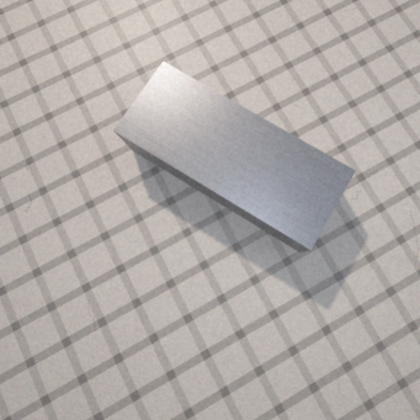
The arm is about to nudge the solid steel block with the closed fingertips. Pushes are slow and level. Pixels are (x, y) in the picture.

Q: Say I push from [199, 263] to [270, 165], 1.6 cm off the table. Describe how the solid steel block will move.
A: It slides, and turns counterclockwise by about 30° (seen from above).
